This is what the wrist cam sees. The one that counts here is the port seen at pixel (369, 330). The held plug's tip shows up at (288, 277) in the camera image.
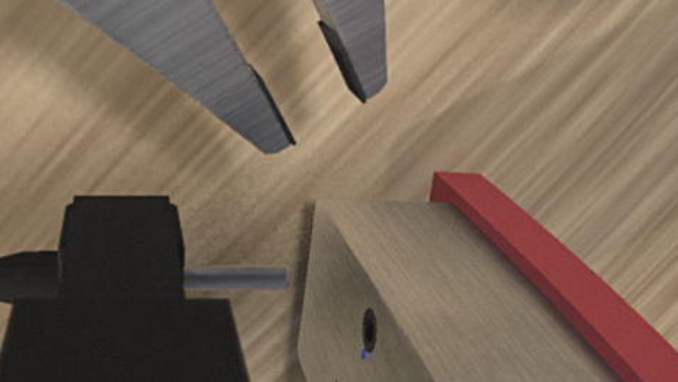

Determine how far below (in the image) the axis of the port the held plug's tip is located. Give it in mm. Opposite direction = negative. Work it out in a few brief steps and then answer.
Tip at (288, 277), port at (369, 330)
Gap along the axis ≈ 16.6 mm
Pushed straight in, it lands at (384, 278)
Its miss has a component of 52.2 px up in the image
Scale that way ≈ 5.86 px/mm
Offset = 52.2 / 5.86 = 8.9 mm
=> -8.9

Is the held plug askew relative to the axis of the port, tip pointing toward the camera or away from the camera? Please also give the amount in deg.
Toward, 7°

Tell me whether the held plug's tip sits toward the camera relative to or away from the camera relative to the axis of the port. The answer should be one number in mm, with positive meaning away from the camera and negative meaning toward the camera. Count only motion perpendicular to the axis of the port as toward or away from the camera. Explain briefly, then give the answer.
Tip at (288, 277), port at (369, 330)
Gap along the axis ≈ 16.6 mm
Pushed straight in, it lands at (384, 278)
Its miss has a component of 15.3 px toward the camera
Scale that way ≈ 1.93 px/mm
Offset = 15.3 / 1.93 = 7.9 mm
=> -7.9
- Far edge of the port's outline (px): (365, 330)
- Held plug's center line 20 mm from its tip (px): (165, 278)
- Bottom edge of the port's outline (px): (369, 342)
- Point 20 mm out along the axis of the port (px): (259, 331)
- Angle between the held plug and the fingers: 96°
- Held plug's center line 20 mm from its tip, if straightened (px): (165, 277)
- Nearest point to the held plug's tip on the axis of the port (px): (278, 331)
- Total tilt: 7°
